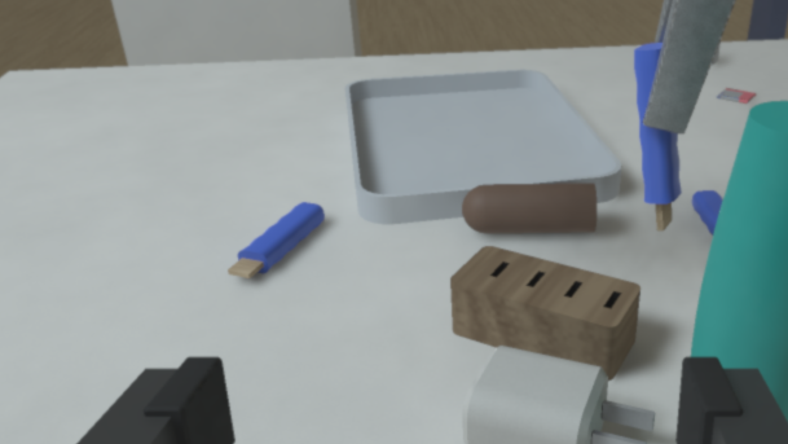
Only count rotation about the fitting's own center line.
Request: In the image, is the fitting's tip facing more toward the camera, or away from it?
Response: away
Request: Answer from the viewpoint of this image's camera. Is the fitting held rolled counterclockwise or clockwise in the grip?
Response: clockwise
